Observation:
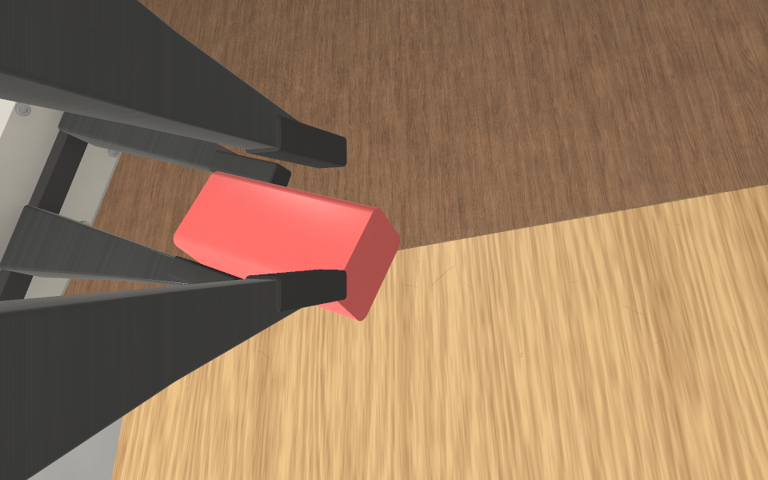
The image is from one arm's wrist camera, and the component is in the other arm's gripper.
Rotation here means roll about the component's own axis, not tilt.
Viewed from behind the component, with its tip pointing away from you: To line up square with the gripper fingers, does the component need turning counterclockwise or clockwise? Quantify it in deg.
clockwise, 14°
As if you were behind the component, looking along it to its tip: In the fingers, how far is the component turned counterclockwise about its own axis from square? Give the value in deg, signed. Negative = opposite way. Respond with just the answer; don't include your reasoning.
14
